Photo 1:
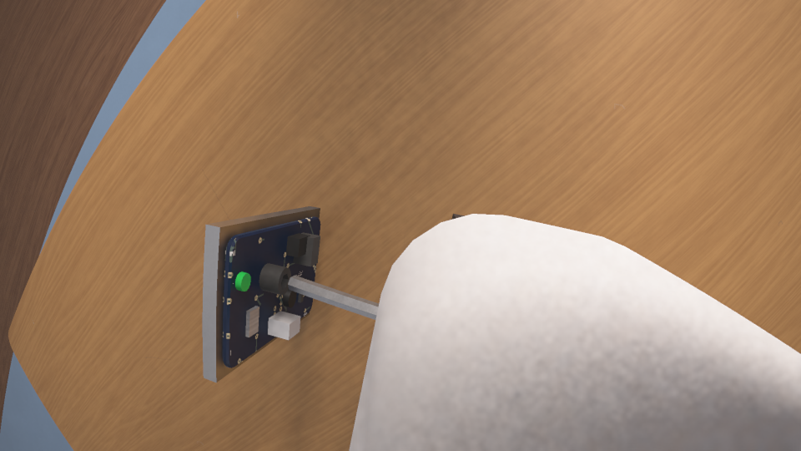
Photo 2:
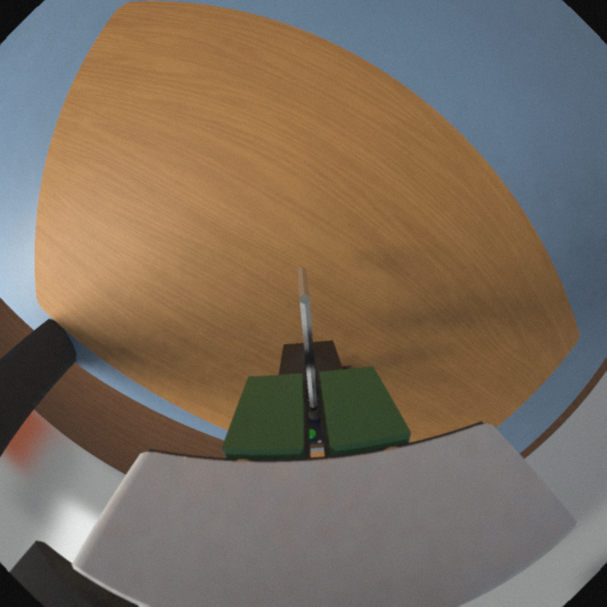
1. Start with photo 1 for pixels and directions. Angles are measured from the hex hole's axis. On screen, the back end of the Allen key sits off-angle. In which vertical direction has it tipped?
Down
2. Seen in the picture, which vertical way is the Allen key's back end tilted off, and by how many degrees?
Down, 6°
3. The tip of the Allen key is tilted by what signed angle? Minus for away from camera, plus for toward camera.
-3°
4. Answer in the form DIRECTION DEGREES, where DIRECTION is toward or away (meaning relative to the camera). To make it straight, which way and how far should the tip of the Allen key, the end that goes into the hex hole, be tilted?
toward 3
